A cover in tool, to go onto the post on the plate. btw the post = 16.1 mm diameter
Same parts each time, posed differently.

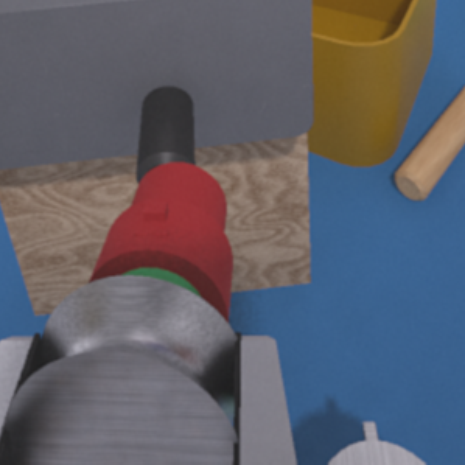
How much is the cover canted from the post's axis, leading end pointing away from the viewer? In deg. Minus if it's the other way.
12

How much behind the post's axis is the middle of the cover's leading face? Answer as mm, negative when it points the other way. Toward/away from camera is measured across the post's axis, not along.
-0.2
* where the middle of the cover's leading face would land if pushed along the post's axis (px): (180, 180)

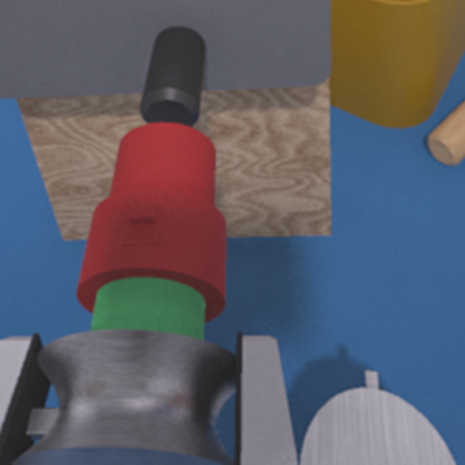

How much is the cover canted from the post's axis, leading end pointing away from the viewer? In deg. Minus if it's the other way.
-9

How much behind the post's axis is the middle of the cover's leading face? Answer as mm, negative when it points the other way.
-1.5
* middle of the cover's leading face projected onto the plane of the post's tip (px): (173, 113)
